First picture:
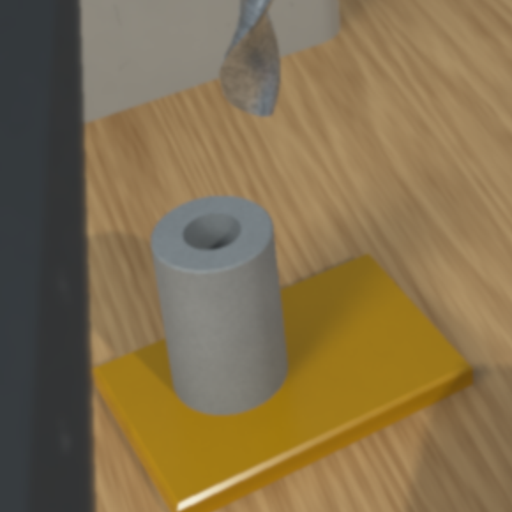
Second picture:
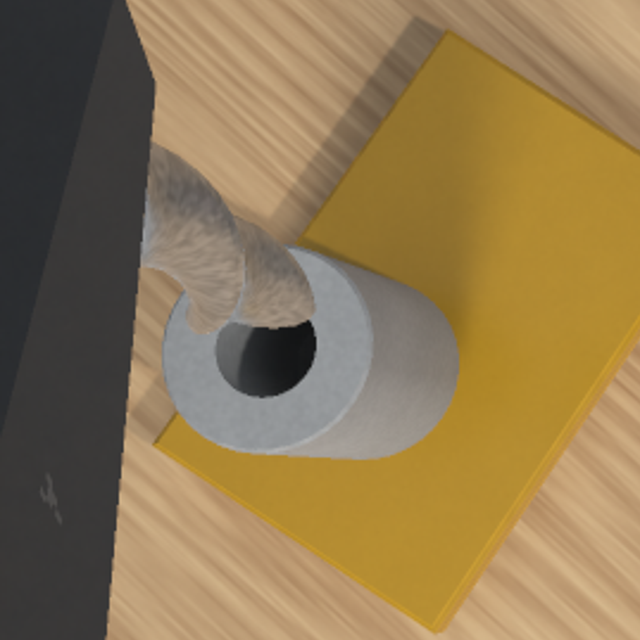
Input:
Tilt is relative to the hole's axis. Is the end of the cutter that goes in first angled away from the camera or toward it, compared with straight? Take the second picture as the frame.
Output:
away

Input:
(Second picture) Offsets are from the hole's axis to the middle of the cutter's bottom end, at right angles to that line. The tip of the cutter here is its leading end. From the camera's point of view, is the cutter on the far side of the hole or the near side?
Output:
The near side

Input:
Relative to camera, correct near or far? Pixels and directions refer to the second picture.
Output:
Far

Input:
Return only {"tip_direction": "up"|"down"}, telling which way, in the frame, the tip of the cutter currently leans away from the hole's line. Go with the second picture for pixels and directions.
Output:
{"tip_direction": "down"}

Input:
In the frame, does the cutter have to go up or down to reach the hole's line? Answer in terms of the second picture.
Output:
It has to go down in the frame.

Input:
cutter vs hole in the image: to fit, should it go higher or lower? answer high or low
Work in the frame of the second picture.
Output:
low

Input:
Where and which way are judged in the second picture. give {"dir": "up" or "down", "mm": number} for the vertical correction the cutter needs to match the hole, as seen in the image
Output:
{"dir": "down", "mm": 4}
